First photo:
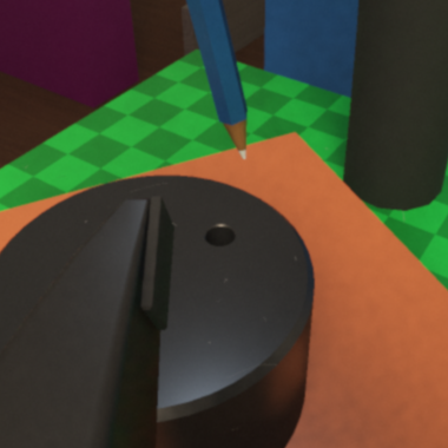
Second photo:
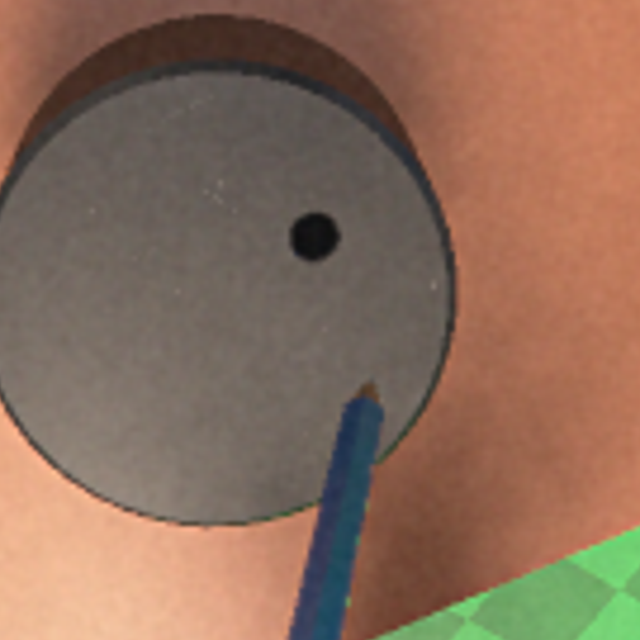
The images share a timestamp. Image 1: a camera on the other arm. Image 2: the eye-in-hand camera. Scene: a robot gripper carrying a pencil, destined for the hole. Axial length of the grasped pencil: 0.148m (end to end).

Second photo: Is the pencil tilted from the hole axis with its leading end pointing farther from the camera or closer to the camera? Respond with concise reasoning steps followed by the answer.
Leading end at (371,378)
50 mm back along its center line: (334,546)
If it were straight, that would be at (404,518)
The difference has a component of 15.6 px farther from the camera
At about 6.72 px/mm, that's 15.6 / 6.72 = 2.3 mm
Its rear end leans asin(2.3 / 50) = 3° that way, so its leading end points closer to the camera
Answer: closer
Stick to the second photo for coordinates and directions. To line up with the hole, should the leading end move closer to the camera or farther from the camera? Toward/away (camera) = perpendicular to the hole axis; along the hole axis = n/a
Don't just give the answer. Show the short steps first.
The second photo: leading end at (371,378), hole at (314,237)
The first photo: leading end at (244,158), hole at (220,235)
Let g be the gap along the axis, d the offset away from the second photo's camera, and s the offset to the right in the second photo
s ≈ 4.2 mm
In the second photo it looks 23.2 mm out along the axis: 0.29 g + 0.96 d - 0.02 s = 23.2
In the first photo it looks 17.7 mm out along the axis: 0.74 g - 0.67 d + 0.11 s = 17.7
Solving: g = 35.5 mm, d = 13.5 mm
Answer: closer
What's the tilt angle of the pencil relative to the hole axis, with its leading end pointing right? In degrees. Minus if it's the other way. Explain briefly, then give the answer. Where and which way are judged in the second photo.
Leading end at (371,378)
50 mm back along its center line: (334,546)
If it were straight, that would be at (404,518)
The difference has a component of 74.7 px left
At about 7.63 px/mm, that's 74.7 / 7.63 = 9.8 mm
Its rear end leans asin(9.8 / 50) = 11° that way, so its leading end points right
Answer: 11
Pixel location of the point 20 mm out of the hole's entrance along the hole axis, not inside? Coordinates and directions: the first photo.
(218,179)
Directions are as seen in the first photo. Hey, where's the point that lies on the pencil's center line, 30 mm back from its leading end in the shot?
(216,49)
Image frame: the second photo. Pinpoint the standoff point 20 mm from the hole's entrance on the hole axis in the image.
(321,272)
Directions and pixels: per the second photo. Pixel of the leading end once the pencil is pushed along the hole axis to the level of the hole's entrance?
(354,304)
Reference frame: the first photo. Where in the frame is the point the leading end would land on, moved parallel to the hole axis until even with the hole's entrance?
(245,266)
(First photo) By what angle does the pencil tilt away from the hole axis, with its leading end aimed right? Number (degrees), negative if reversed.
11
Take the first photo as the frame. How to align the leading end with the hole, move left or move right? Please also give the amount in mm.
left, 6.6 mm
